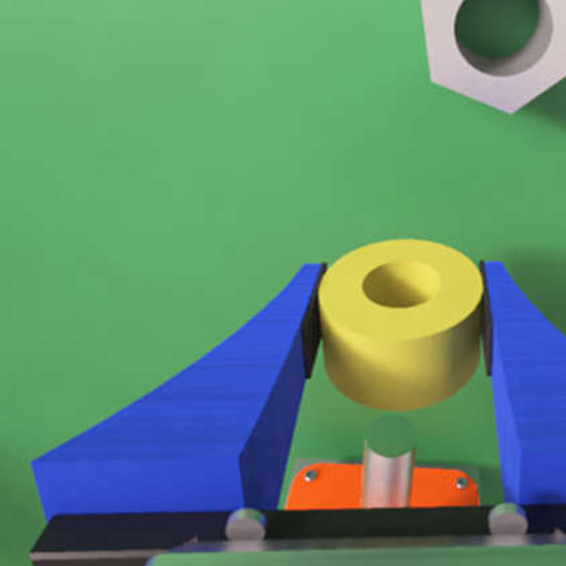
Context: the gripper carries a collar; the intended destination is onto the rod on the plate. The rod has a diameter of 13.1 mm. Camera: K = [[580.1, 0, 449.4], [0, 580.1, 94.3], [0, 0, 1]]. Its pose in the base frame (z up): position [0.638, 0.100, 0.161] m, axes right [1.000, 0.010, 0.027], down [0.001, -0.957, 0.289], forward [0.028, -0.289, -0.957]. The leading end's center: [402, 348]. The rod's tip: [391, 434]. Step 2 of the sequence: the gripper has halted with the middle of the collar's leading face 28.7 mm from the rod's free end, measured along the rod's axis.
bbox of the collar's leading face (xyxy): [323, 299, 480, 411]
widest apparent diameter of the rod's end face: 52 px
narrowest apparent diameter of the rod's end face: 44 px
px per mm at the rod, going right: 4.0
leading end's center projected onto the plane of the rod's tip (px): [394, 444]
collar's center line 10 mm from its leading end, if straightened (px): [406, 312]
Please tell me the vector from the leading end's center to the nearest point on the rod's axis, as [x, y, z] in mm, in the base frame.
[-1.0, 0.1, -2.7]
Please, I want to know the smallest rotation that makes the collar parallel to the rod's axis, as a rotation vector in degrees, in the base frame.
[-1, 0, -5]
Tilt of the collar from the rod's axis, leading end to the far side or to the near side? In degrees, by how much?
1° to the far side
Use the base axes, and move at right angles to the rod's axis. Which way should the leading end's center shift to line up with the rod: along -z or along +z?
-z
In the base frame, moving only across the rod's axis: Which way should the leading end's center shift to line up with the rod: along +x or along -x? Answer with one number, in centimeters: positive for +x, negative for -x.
-0.10
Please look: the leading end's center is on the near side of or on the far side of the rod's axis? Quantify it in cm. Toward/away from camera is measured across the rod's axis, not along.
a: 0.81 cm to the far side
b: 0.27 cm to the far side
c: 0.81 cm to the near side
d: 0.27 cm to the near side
d
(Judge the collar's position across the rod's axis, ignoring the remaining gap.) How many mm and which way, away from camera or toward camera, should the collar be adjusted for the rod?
2.7 mm away from the camera.
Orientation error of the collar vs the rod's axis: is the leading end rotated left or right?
right
